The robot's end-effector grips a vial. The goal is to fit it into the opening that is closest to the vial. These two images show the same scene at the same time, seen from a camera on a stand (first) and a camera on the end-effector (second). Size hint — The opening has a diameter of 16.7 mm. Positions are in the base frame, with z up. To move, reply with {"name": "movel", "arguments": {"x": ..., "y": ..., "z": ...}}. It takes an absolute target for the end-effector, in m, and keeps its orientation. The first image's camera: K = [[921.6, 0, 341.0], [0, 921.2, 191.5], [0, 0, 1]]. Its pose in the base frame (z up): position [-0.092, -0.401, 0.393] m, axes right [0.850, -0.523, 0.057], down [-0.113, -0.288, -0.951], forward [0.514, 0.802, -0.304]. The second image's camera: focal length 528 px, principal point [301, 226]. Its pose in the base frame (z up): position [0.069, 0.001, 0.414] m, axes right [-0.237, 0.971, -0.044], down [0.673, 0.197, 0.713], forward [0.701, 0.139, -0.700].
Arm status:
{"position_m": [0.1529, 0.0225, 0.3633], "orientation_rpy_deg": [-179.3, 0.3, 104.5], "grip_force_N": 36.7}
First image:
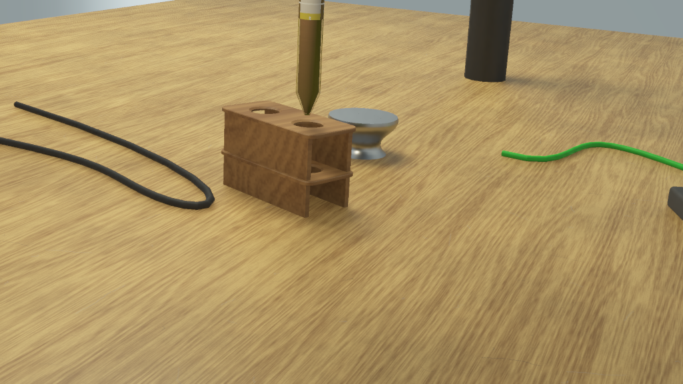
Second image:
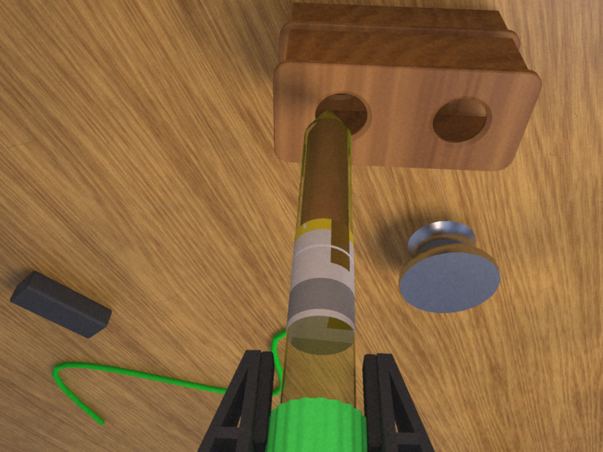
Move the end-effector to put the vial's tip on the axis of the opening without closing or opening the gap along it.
{"name": "movel", "arguments": {"x": 0.1572, "y": 0.0279, "z": 0.3633}}
